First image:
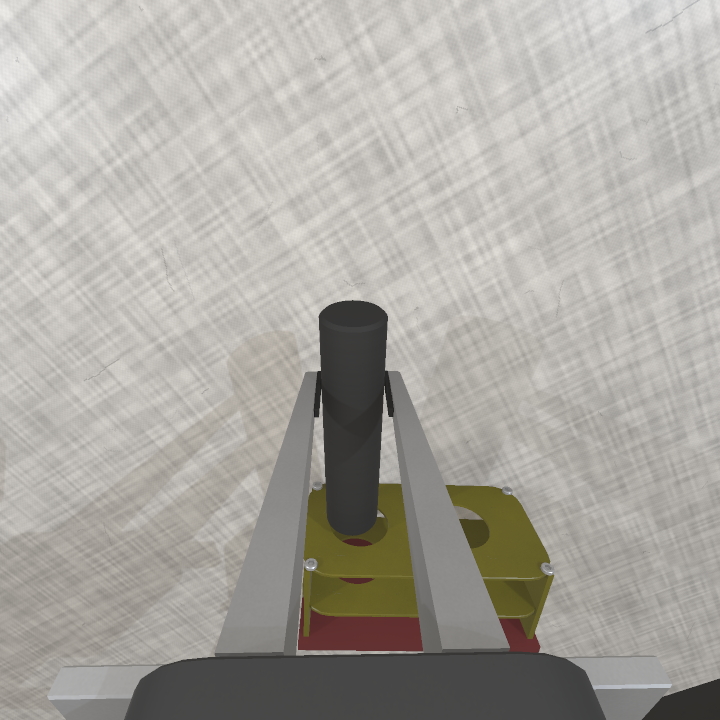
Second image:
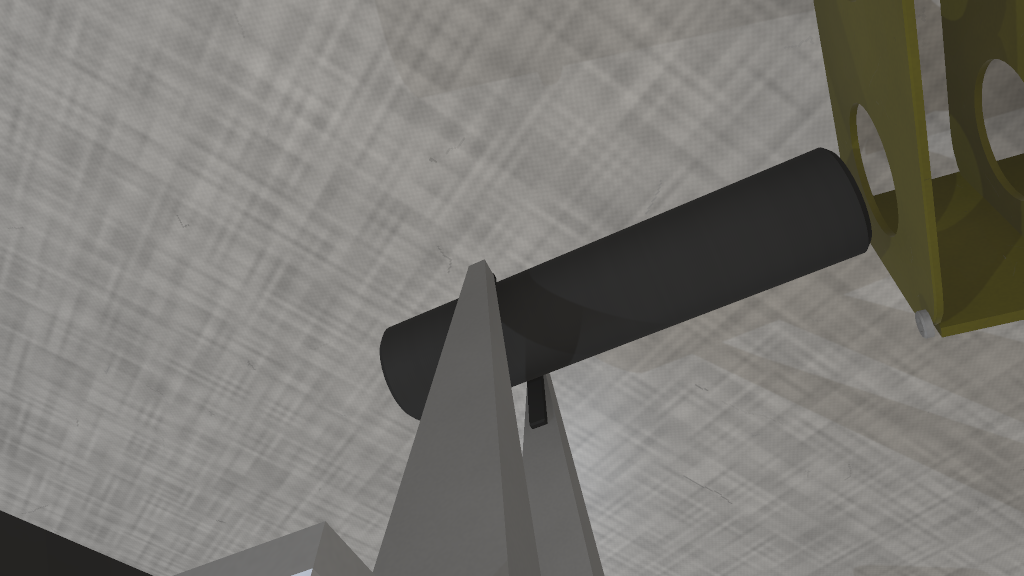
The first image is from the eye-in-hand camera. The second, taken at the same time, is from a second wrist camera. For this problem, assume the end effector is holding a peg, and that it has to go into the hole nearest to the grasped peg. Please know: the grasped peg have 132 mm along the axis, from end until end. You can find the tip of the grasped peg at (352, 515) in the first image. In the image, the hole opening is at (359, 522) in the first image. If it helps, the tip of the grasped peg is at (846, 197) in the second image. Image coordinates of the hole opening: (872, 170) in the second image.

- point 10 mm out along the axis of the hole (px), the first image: (360, 509)
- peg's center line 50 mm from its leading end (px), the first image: (352, 453)
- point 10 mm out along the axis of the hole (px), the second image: (831, 182)
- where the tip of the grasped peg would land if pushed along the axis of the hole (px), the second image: (877, 189)
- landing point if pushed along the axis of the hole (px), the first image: (351, 524)
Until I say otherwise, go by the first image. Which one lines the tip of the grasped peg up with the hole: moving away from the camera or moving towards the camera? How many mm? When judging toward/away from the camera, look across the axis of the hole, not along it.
away, 2.1 mm
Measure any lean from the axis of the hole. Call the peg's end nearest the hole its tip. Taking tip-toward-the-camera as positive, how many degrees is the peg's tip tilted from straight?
-7.9 degrees
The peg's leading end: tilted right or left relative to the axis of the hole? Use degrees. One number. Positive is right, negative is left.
2.2
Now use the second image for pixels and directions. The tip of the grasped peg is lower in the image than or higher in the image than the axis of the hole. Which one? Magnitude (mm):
lower, 4.9 mm
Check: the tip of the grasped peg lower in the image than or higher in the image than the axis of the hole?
lower
